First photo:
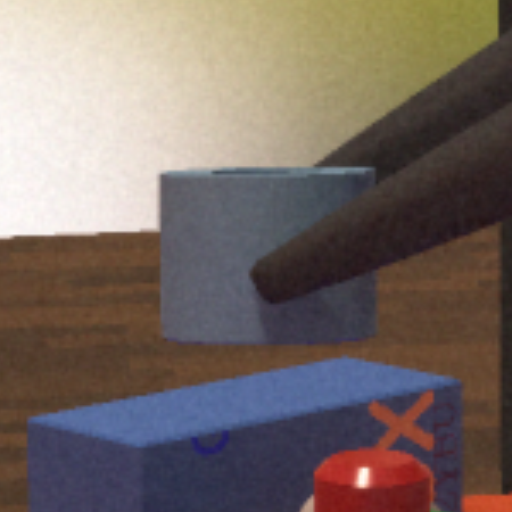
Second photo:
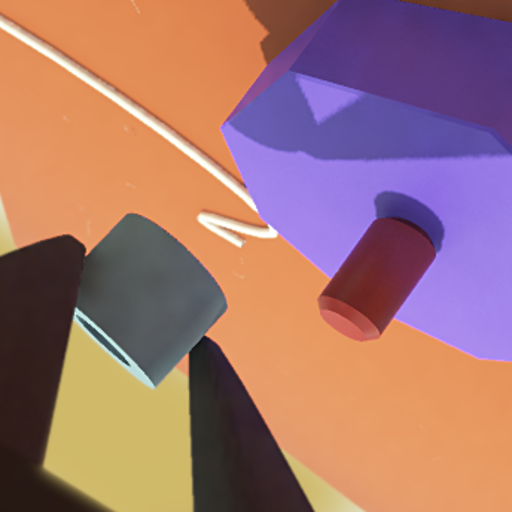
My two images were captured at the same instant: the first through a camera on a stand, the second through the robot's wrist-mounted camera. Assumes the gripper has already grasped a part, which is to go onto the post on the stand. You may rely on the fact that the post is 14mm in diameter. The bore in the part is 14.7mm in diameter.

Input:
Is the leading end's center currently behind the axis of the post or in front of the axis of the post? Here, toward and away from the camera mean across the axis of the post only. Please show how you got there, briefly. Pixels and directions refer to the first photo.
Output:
The first photo: leading end at (269, 336), post at (371, 458)
The second photo: leading end at (176, 263), post at (342, 325)
Let g be the gap along the axis, d the offset away from the first photo's camera, and s the offset to the right in the first photo
s ≈ -12.5 mm
In the first photo it looks 15.5 mm out along the axis: 0.98 g + 0.22 d = 15.5
In the second photo it looks -33.1 mm across the axis (right is positive): -0.88 d + 0.48 s = -33.1
Solving: g = 8.9 mm, d = 30.8 mm
So: behind

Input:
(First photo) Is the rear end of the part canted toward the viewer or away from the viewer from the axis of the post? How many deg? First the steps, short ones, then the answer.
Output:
If it were straight, the part would be seen about 79° from end-on
It's seen about 85° from end-on
Its rear end leans 85 - 79 = 6° away from the viewer, so its leading end points toward the viewer
So: away, 6°
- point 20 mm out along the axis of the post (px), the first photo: (370, 295)
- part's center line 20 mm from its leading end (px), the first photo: (266, 180)
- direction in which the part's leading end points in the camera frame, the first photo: [0.02, 1.00, 0.04]
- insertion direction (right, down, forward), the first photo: [0.03, 0.99, 0.15]
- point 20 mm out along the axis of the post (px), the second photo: (282, 408)
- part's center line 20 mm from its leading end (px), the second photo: (107, 336)
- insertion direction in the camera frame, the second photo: [0.59, -0.80, 0.08]
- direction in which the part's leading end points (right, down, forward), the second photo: [0.68, -0.73, 0.10]
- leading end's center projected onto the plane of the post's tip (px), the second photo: (202, 227)
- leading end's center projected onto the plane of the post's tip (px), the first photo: (270, 405)
